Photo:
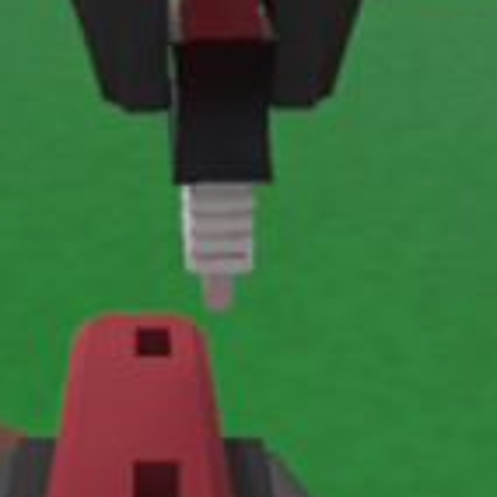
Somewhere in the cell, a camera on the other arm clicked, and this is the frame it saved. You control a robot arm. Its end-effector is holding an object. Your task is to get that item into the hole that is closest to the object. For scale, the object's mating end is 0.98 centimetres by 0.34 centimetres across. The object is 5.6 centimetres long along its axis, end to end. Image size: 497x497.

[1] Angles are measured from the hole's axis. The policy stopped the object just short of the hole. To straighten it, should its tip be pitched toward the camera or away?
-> Its tip should be pitched toward the camera.

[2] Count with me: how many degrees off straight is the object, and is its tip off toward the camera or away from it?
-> 13 degrees, away from the camera.

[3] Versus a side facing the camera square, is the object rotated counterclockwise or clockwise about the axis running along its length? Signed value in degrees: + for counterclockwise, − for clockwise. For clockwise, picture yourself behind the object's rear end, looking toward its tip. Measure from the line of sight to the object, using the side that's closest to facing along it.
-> 4

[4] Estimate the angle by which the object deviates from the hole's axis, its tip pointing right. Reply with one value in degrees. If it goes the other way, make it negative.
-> 1

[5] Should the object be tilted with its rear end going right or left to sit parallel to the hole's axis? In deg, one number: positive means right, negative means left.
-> 1

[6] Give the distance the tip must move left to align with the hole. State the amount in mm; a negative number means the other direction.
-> 8

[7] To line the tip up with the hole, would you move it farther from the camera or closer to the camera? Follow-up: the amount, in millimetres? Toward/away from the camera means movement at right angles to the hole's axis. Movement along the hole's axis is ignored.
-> 1 mm closer
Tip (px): (215, 293)
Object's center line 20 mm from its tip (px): (217, 150)
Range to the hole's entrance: 14.2 cm
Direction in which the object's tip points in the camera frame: [0.02, 0.89, 0.46]
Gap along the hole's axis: 6 mm
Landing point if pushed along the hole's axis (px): (214, 339)
